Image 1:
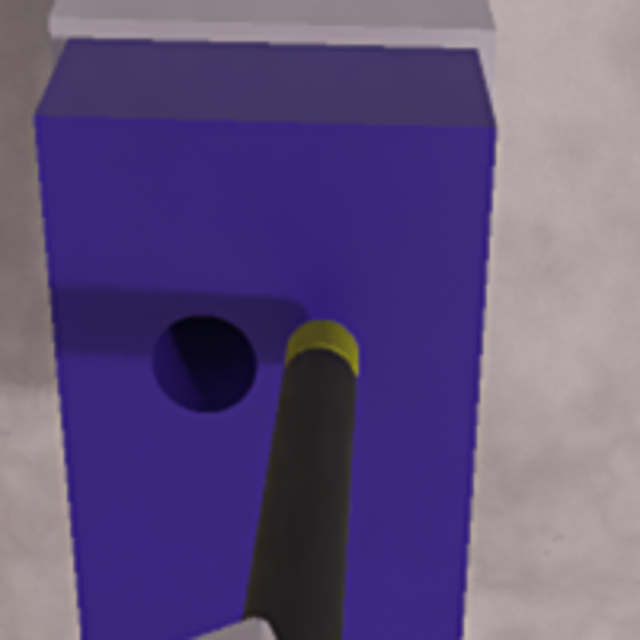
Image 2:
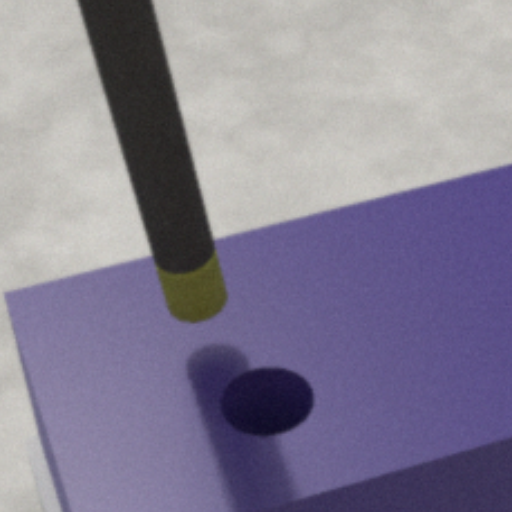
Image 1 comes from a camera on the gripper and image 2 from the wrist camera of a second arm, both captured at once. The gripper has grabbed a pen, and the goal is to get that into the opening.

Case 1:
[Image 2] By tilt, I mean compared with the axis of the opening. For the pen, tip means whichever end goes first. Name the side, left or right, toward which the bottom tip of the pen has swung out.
right

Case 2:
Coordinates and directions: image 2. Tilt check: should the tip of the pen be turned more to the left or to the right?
left

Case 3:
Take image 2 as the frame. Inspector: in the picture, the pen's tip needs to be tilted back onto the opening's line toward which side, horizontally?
Left

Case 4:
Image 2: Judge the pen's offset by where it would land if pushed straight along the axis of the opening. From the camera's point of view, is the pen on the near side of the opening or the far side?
The far side.

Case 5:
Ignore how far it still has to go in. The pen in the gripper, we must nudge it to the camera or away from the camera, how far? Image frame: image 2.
To the camera, 14.4 mm.

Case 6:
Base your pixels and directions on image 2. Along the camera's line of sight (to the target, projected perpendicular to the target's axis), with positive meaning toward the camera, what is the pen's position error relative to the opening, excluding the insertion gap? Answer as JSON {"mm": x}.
{"mm": -14.4}

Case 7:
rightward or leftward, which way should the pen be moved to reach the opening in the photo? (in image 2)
rightward

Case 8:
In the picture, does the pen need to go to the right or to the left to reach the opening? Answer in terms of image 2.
It needs to go to the right.

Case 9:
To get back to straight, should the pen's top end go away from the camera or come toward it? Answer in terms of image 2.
Away

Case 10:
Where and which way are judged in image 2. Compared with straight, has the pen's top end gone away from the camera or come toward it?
Toward

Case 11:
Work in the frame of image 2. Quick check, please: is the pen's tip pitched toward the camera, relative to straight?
No
